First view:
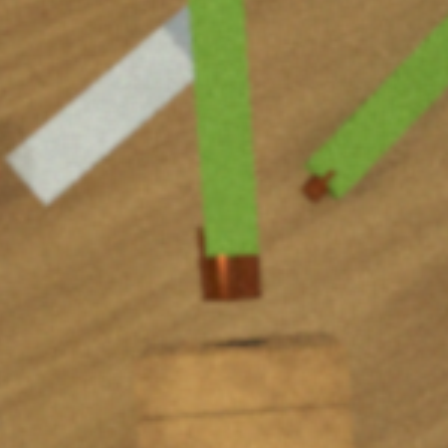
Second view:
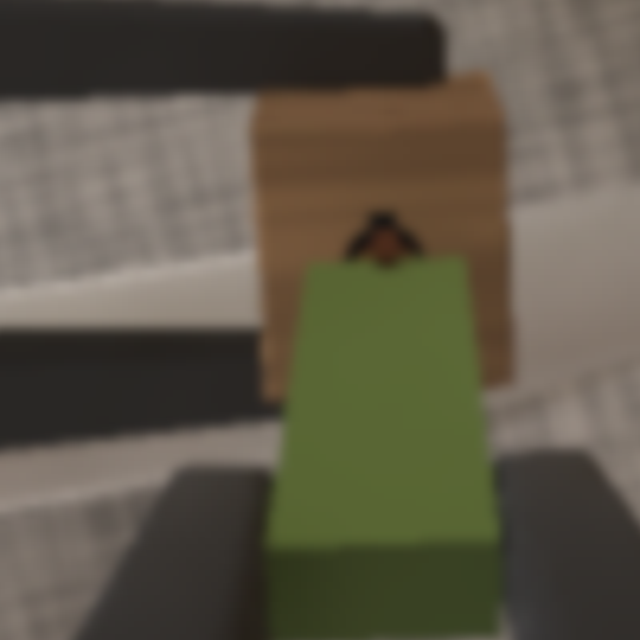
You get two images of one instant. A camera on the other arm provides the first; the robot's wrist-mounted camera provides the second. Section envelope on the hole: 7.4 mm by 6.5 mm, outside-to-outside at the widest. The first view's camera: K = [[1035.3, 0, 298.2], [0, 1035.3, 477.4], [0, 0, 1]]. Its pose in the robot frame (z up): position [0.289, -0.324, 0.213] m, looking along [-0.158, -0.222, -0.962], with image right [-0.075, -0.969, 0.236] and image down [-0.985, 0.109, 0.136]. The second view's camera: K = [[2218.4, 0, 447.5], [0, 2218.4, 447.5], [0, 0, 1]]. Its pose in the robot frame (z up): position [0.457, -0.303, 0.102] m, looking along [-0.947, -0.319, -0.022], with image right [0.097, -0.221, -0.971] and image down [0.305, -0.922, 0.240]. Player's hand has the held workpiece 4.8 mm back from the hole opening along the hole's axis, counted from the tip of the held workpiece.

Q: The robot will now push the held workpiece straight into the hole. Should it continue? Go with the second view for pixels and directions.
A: Yes. It's lined up and straight, so slide it straight in.

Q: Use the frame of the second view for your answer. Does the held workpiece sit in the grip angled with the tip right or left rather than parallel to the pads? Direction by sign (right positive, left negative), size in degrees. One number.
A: +1

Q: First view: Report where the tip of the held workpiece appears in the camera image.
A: (236, 299)

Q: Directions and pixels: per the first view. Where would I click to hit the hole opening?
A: (239, 343)

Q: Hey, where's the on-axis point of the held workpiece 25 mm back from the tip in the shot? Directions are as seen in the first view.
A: (220, 56)

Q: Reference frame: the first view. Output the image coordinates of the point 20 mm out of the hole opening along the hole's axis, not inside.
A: (225, 155)

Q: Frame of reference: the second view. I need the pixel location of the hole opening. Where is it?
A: (384, 263)

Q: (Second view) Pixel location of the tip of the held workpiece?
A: (387, 278)

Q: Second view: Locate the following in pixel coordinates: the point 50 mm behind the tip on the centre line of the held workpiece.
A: (385, 506)

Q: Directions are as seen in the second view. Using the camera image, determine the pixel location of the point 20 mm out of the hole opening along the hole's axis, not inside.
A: (389, 331)

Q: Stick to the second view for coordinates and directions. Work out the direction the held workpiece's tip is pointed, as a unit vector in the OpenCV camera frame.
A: [-0.02, -0.32, 0.95]

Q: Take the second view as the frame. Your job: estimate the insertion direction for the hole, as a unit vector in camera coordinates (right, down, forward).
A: [-0.04, -0.32, 0.95]

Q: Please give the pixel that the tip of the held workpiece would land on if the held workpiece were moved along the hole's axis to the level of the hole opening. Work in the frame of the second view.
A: (386, 263)

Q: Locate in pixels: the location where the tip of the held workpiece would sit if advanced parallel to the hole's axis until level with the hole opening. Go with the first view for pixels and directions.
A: (239, 343)
